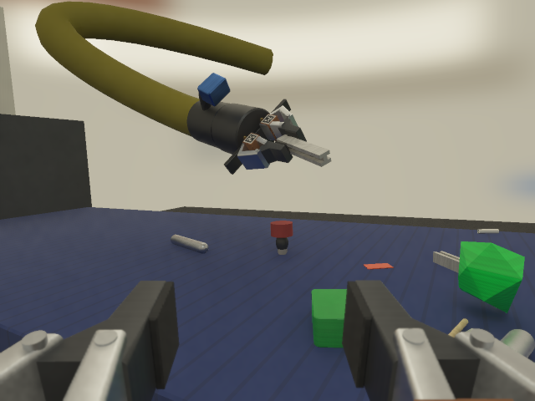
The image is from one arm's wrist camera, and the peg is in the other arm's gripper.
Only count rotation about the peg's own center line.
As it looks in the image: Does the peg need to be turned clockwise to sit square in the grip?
no
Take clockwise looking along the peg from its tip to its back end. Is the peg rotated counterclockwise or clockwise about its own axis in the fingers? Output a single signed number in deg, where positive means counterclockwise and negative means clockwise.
-17.7
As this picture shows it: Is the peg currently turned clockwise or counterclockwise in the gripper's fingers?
clockwise
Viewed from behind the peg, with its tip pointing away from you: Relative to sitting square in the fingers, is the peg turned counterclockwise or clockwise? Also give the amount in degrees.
17.7° counterclockwise
